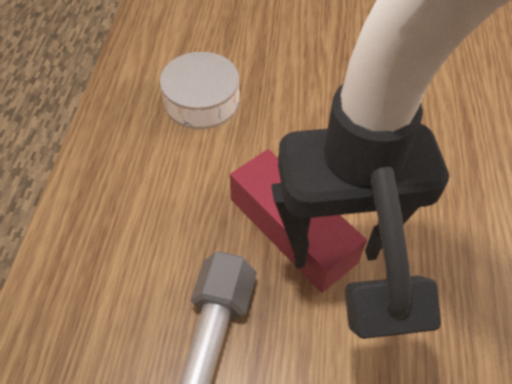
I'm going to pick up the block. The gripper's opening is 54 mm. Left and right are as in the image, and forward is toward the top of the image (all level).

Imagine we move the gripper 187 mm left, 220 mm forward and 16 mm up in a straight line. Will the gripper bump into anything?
Yes
